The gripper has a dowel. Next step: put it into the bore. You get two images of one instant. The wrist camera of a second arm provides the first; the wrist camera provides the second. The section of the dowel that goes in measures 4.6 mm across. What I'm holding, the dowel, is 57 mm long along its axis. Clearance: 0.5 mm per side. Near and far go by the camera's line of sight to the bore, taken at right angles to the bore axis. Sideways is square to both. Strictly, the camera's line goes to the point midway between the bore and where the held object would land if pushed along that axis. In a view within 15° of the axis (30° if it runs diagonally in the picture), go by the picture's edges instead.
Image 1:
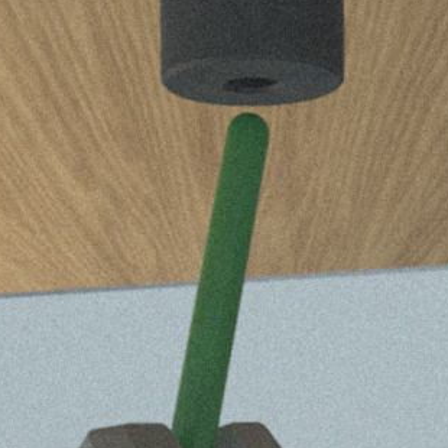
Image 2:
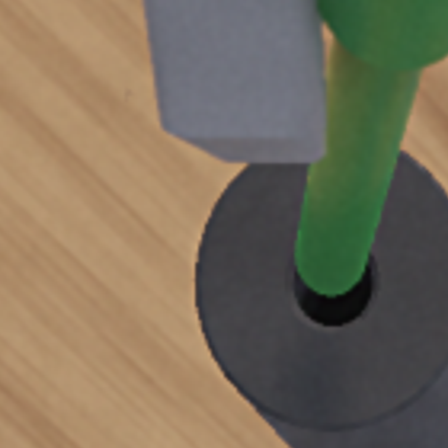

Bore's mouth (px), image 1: (252, 85)
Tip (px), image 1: (251, 114)
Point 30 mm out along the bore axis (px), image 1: (256, 368)
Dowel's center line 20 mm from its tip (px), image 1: (218, 298)
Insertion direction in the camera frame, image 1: [-0.01, -1.00, -0.02]
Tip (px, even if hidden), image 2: (327, 267)
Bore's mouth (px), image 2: (331, 281)
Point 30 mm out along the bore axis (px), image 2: (231, 103)
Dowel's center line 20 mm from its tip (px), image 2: (355, 150)
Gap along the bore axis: 3.1 mm
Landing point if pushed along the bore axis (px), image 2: (335, 282)
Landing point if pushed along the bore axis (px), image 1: (251, 85)
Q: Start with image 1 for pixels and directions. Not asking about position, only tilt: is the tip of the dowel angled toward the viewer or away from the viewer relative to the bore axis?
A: Away
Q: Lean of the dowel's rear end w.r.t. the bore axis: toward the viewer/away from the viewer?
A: Toward
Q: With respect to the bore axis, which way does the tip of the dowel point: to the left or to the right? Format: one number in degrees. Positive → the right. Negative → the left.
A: 10.4
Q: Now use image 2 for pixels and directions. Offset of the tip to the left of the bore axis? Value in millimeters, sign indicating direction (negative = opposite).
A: -0.2
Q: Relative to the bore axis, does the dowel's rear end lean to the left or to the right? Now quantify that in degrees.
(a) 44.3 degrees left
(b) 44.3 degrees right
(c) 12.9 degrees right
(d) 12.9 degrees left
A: c
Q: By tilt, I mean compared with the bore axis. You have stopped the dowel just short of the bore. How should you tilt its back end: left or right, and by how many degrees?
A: Left, 12.9°
